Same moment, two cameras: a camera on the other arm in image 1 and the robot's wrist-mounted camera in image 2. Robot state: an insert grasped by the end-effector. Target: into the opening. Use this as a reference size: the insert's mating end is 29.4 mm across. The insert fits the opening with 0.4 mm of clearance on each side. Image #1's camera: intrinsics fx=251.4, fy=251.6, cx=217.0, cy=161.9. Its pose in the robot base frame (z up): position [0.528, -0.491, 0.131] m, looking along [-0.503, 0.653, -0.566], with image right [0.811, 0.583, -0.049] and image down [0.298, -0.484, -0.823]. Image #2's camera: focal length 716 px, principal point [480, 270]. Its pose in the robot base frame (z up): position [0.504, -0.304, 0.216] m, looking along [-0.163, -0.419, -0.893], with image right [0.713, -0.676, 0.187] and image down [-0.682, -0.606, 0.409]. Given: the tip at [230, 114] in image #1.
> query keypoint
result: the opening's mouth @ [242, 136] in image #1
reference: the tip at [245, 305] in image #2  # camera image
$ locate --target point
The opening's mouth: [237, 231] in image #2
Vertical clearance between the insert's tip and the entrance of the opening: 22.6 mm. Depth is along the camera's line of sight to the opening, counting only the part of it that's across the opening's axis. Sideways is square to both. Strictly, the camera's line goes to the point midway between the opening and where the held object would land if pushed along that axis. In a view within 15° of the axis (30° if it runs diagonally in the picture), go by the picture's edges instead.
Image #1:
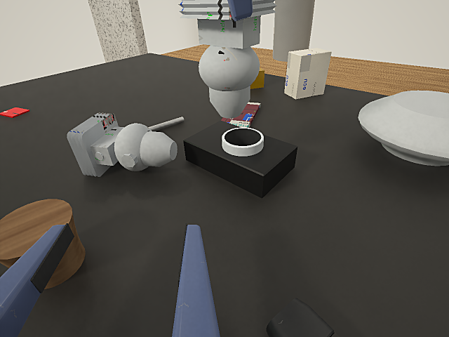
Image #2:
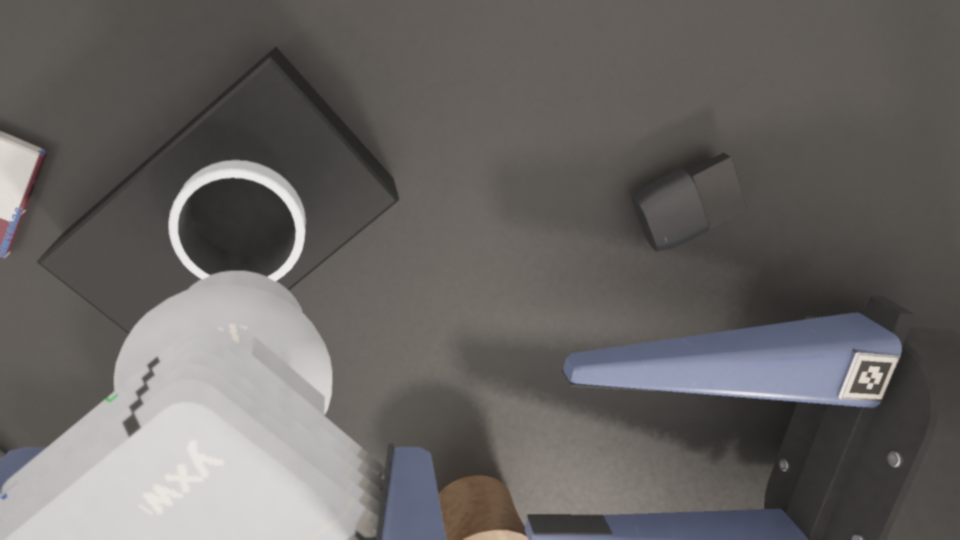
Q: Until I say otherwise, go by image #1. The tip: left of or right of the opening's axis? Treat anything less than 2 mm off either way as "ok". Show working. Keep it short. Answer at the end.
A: Tip at [230, 114], opening at [242, 136]
Gap along the axis ≈ 22.6 mm
Pushed straight in, it lands at [230, 140]
Its miss has a component of 12.0 px left
Scale that way ≈ 1.23 px/mm
Offset = 12.0 / 1.23 = 9.8 mm
Final answer: Left
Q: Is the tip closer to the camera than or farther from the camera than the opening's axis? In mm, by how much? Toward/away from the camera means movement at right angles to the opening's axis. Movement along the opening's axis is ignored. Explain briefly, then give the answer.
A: Image #1: tip at [230, 114], opening at [242, 136]
Image #2: tip at [245, 305], opening at [237, 231]
Let g be the gap along the axis, d the offset away from image #1's camera, and s the offset to the right in image #1
s ≈ -9.8 mm
In image #1 it looks 17.1 mm out along the axis: 0.88 g + 0.48 d + 0.01 s = 17.1
In image #2 it looks 6.8 mm across the axis (right is positive): -0.99 d - 0.15 s = 6.8
Solving: g = 22.5 mm, d = -5.4 mm
Final answer: 5.4 mm closer
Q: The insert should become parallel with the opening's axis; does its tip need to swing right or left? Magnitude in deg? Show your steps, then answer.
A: Tip at [230, 114]
50 mm back along its center line: [228, 41]
If it were straight, that would be at [228, 41]
The difference has a component of 0.0 px left
At about 1.55 px/mm, that's 0.0 / 1.55 = 0.0 mm
Its tail end leans asin(0.0 / 50) = 0° that way
Final answer: 0 deg
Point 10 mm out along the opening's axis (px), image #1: [242, 125]
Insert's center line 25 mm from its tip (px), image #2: [233, 358]
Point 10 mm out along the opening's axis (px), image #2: [233, 246]
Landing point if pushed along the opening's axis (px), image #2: [254, 268]
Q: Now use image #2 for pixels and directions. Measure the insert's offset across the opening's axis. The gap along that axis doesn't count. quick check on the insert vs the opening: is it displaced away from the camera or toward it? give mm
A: away from the camera, 9.1 mm
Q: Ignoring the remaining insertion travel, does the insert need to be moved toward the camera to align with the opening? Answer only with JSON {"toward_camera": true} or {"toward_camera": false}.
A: {"toward_camera": true}
